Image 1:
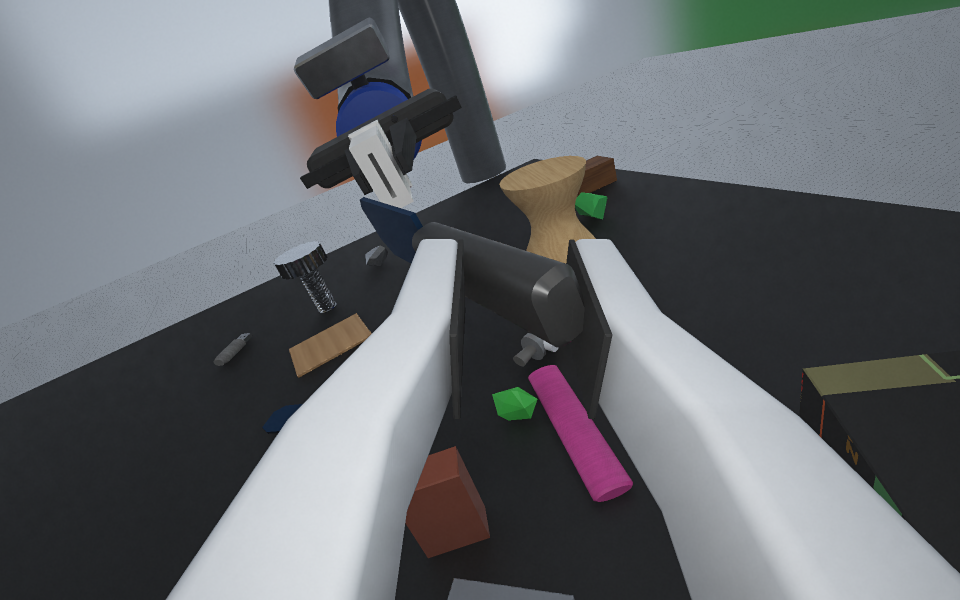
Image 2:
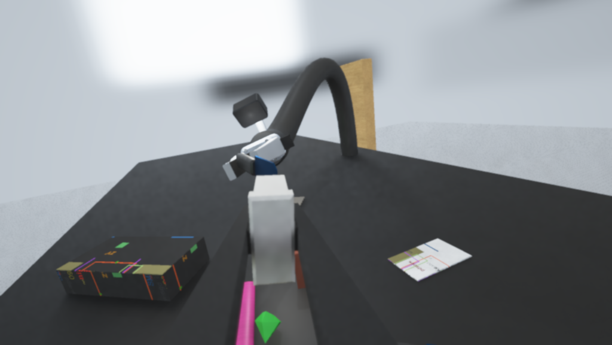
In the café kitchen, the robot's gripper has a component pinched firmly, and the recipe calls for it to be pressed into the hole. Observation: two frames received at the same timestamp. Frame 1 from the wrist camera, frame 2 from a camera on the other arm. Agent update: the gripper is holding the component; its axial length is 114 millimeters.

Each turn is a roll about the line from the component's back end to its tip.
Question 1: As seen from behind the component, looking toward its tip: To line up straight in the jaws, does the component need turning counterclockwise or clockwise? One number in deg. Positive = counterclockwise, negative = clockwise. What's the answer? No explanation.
-28
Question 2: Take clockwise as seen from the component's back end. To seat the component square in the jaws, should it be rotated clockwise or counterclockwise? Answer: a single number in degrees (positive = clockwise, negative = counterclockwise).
28
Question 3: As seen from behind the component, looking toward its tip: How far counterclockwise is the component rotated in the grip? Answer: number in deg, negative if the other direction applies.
28
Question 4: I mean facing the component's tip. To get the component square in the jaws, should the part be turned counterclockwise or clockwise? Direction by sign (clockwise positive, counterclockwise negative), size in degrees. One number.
-28
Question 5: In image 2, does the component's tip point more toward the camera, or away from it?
toward
